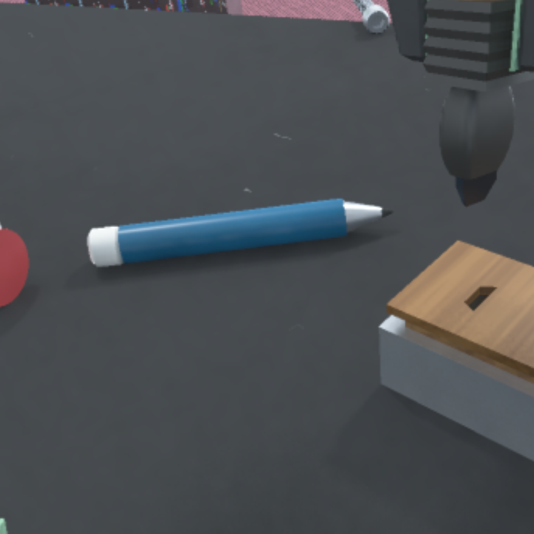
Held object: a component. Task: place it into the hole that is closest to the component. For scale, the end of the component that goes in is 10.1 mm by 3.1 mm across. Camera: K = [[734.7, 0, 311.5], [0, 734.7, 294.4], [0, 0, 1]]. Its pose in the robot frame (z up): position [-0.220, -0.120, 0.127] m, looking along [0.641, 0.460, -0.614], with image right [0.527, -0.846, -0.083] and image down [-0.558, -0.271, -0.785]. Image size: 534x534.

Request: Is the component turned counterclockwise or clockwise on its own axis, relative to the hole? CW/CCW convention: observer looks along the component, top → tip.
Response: clockwise
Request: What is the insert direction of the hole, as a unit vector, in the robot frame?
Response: [0.00, 0.00, -1.00]
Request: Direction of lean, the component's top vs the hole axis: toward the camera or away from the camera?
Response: away
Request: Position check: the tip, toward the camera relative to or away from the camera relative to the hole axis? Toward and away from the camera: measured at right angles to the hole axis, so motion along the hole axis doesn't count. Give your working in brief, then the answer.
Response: Tip at (472,202), hole at (479,296)
Gap along the axis ≈ 27.6 mm
Pushed straight in, it lands at (465,312)
Its miss has a component of 17.0 px toward the camera
Scale that way ≈ 2.88 px/mm
Offset = 17.0 / 2.88 = 5.9 mm
Answer: toward
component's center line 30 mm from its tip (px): (482,39)
